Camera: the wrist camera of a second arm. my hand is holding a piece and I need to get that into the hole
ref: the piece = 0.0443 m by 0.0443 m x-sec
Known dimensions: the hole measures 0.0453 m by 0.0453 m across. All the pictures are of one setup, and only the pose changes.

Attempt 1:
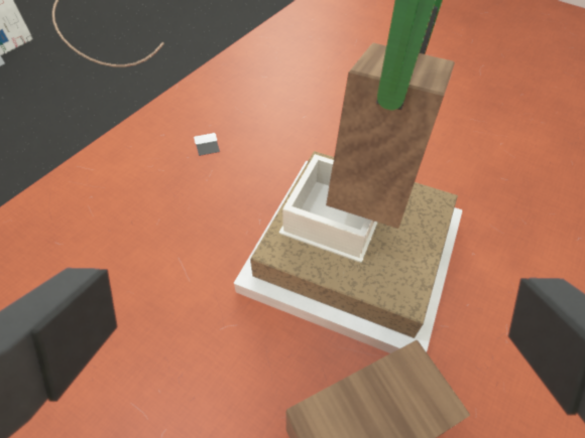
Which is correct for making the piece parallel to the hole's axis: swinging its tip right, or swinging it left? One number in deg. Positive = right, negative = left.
1

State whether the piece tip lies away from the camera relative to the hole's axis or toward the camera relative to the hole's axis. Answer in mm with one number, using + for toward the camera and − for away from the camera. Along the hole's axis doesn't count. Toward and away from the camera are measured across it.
4.0

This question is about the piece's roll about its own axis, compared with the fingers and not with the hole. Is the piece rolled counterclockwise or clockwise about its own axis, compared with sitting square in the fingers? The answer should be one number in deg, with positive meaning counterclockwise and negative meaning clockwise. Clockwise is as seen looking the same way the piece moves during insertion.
0

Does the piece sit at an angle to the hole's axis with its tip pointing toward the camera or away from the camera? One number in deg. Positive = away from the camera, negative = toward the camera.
-11

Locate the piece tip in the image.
(370, 197)

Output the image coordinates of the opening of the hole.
(338, 192)

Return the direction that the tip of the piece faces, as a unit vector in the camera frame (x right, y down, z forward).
[-0.10, 0.71, 0.69]

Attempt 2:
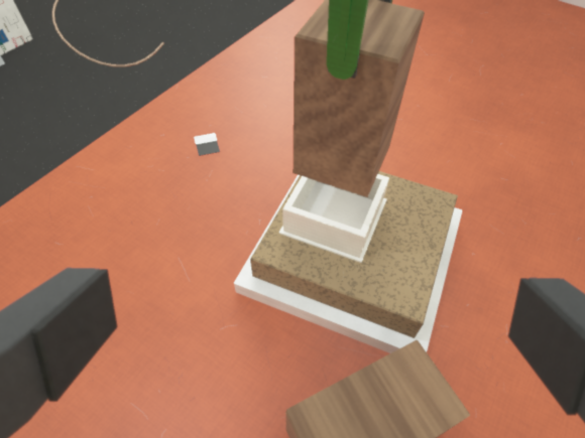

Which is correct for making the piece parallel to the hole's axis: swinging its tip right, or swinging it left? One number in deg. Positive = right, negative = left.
0

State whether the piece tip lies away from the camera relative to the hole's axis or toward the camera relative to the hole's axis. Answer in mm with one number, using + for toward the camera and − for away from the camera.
0.0

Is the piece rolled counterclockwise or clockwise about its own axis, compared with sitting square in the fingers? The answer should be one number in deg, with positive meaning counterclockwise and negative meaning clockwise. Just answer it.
0

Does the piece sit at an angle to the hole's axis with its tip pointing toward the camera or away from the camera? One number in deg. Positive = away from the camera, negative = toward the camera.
0

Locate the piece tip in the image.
(342, 160)

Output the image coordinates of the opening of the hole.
(338, 192)

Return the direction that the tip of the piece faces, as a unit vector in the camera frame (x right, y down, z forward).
[-0.04, 0.58, 0.82]

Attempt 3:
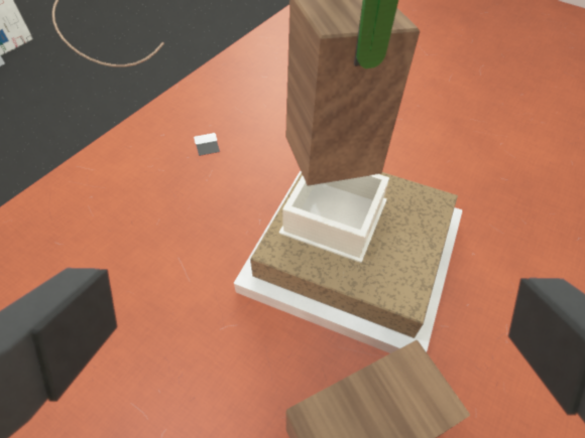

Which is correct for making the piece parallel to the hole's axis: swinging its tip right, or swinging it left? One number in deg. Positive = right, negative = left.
1

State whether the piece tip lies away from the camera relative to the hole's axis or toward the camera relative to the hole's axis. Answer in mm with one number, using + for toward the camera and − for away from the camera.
-1.9

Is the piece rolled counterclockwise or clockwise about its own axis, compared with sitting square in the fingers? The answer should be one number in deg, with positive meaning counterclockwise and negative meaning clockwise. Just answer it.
0

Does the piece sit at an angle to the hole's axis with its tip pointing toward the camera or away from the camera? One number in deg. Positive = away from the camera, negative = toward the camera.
-4

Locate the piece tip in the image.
(332, 156)

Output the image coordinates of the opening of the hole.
(338, 192)

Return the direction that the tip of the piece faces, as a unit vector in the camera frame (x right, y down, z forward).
[-0.06, 0.63, 0.77]

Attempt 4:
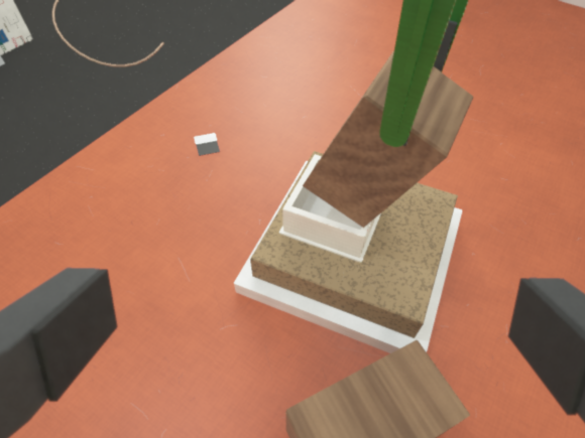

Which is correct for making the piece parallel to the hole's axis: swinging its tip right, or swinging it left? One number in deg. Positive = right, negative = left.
20

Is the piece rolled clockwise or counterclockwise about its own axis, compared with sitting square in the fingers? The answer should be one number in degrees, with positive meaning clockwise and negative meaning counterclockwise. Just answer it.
-1

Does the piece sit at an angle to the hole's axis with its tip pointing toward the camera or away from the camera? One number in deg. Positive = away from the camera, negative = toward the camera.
10

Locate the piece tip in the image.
(347, 182)

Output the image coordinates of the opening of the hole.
(338, 192)

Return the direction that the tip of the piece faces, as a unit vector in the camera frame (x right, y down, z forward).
[-0.34, 0.36, 0.87]

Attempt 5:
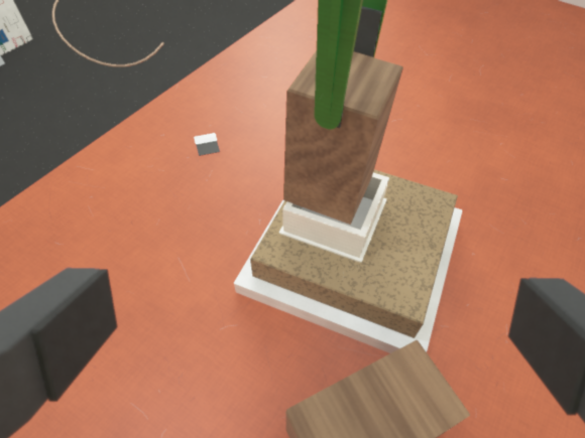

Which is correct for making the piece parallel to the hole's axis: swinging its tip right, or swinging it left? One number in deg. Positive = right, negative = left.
2

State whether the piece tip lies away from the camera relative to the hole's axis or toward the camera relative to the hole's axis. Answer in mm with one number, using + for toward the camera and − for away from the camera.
-1.5

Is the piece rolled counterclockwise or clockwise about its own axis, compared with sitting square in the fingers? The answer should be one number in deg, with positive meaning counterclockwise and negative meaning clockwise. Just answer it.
0

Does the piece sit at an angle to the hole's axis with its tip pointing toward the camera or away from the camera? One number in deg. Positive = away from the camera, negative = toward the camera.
1

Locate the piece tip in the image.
(329, 188)

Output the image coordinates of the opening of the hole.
(338, 192)

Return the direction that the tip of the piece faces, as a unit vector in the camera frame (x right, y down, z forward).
[-0.07, 0.56, 0.83]

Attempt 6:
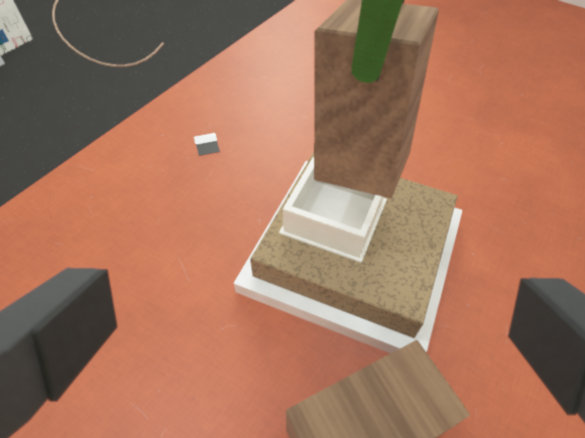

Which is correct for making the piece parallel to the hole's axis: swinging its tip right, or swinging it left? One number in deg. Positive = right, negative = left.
-4

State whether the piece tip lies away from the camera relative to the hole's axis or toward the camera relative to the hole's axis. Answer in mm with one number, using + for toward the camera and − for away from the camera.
2.4

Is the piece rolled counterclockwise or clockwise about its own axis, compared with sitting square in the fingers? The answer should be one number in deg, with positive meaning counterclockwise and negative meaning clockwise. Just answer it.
-4

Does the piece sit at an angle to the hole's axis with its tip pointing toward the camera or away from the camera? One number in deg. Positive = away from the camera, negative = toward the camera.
-8

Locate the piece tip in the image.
(363, 167)

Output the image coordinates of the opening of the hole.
(338, 192)

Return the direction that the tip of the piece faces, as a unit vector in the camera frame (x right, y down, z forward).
[0.01, 0.69, 0.72]

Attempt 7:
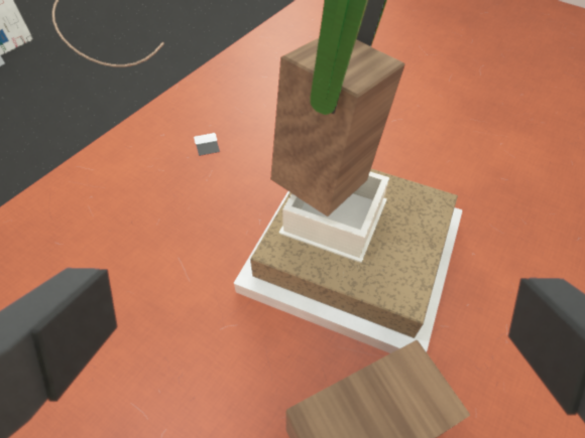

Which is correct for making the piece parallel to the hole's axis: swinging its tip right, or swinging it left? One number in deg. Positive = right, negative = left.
5

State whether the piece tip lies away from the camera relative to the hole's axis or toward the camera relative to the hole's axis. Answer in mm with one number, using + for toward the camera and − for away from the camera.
-3.4

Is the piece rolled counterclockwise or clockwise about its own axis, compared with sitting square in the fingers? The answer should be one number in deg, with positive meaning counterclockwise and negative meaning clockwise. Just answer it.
-16

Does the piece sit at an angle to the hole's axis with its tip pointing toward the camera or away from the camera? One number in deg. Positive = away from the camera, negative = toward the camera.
-4

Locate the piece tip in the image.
(319, 181)

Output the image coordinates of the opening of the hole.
(338, 192)

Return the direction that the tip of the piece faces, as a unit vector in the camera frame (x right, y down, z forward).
[-0.13, 0.62, 0.77]

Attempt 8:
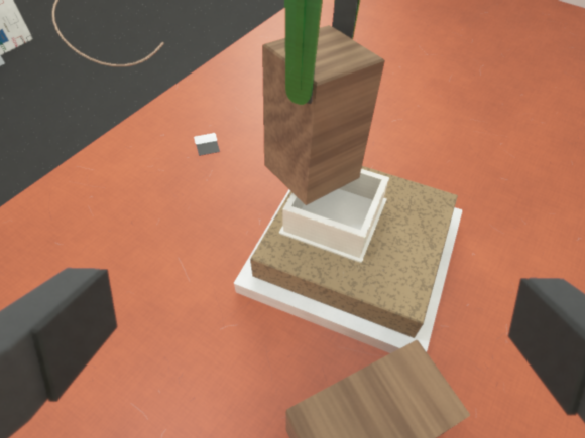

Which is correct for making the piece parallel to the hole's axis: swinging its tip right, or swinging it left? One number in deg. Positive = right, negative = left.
1

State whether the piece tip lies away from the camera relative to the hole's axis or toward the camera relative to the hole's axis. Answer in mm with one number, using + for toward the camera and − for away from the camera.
-12.9

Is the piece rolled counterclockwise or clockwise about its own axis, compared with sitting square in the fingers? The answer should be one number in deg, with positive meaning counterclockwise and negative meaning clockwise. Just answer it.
-30

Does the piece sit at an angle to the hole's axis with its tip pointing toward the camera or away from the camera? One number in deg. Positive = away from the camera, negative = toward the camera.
-4

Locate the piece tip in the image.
(311, 172)

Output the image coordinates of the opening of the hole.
(338, 192)

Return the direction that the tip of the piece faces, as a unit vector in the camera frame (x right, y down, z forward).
[-0.06, 0.63, 0.77]
